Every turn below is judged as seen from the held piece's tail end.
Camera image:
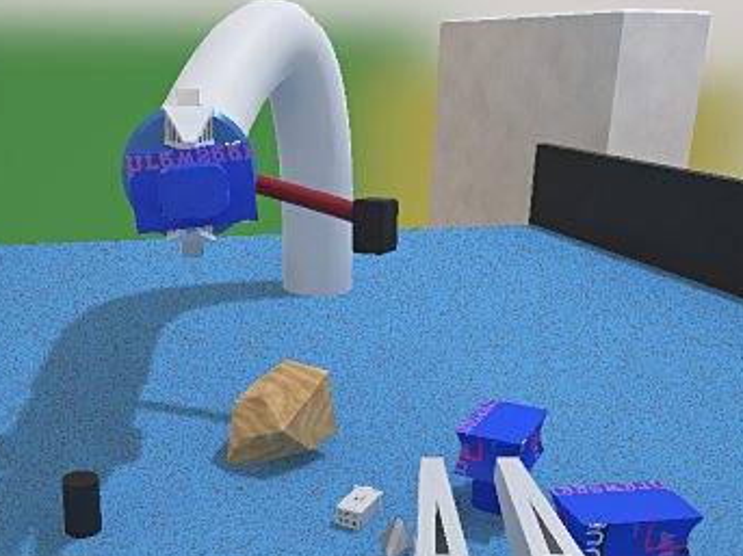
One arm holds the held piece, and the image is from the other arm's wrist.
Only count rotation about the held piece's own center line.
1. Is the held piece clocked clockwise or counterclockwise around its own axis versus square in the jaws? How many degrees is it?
Clockwise, 6°
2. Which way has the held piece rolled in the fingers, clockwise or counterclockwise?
Clockwise
